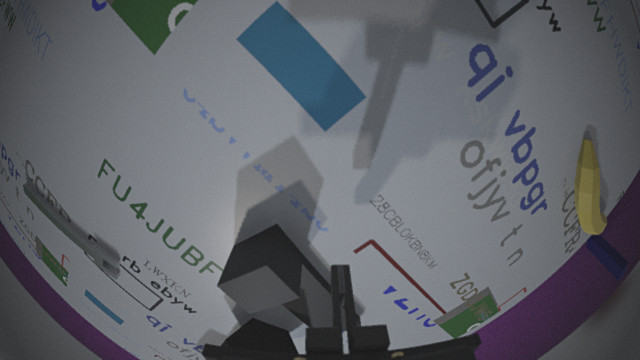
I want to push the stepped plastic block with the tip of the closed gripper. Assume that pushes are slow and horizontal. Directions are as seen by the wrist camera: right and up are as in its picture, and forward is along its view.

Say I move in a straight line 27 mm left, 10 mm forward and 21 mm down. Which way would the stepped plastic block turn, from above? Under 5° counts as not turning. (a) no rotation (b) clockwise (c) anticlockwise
c
